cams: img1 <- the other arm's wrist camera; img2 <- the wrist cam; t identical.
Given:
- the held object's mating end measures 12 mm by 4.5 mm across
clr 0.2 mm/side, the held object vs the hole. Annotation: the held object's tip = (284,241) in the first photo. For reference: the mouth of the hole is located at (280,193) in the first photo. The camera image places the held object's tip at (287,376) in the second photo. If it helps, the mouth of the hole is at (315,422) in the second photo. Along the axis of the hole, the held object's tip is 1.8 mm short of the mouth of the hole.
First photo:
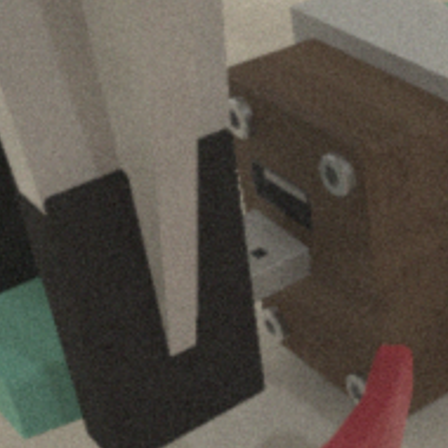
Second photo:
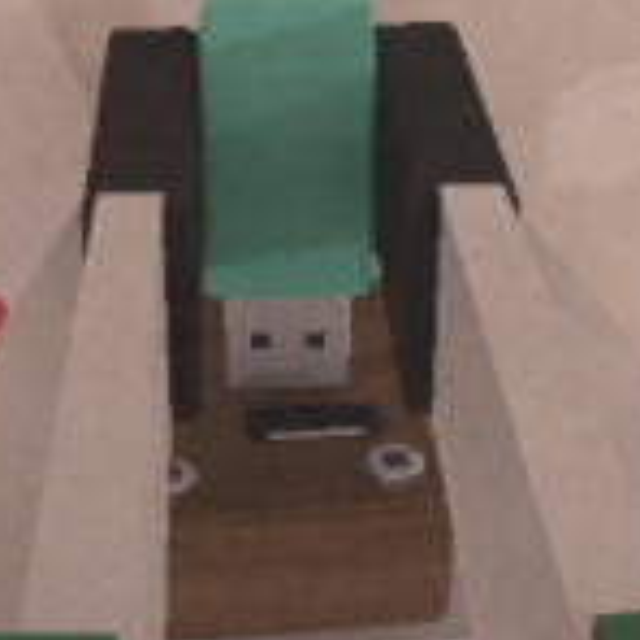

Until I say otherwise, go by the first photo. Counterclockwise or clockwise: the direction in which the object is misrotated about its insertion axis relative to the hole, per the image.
clockwise
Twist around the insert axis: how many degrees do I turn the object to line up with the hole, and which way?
5°, counterclockwise
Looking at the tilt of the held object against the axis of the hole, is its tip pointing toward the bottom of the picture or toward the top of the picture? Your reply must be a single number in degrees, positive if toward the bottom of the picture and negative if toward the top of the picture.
-1
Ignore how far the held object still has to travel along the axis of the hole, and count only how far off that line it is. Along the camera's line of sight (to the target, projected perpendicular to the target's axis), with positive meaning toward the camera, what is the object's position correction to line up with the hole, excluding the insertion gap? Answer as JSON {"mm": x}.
{"mm": 1.5}
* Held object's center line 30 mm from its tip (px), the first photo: (80,337)
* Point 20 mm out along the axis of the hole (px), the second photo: (320,244)
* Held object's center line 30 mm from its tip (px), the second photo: (286,103)
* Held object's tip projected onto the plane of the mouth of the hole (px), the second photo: (287,392)
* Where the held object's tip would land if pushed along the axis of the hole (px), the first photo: (295,235)
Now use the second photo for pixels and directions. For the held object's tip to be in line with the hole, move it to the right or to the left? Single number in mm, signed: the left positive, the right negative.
-2.9
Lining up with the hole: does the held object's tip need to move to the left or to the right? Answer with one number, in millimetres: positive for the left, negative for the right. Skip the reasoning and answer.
-2.9
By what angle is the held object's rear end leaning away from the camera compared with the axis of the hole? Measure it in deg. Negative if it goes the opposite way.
0
